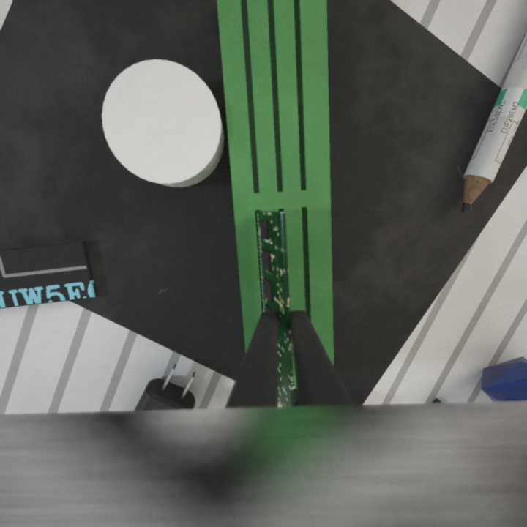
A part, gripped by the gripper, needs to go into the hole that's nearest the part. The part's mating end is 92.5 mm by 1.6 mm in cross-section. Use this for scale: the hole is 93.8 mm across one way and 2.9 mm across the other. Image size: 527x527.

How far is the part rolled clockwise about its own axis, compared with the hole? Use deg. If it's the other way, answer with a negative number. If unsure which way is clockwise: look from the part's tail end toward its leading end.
0
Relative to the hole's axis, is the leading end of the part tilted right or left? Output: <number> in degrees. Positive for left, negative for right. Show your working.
Leading end at [263, 298]
30 mm back along its center line: [279, 318]
If it were straight, that would be at [269, 319]
The difference has a component of 10.5 px right
At about 2.29 px/mm, that's 10.5 / 2.29 = 4.6 mm
Its tail end leans asin(4.6 / 30) = 9° that way, so its leading end points left
=> 9
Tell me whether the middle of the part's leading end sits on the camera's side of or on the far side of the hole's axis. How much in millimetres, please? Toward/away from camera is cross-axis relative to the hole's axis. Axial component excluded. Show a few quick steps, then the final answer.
Leading end at [263, 298], hole at [263, 298]
Gap along the axis ≈ 2.3 mm
Pushed straight in, it lands at [263, 297]
Its miss has a component of 0.4 px towards the camera
Scale that way ≈ 1.77 px/mm
Offset = 0.4 / 1.77 = 0.2 mm
=> camera's side, 0.2 mm
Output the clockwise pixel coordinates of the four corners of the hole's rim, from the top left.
[255, 212], [260, 212], [271, 374], [266, 375]
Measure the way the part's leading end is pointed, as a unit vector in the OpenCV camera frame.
[-0.23, -0.17, 0.96]
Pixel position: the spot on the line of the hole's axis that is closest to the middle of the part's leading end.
[263, 299]
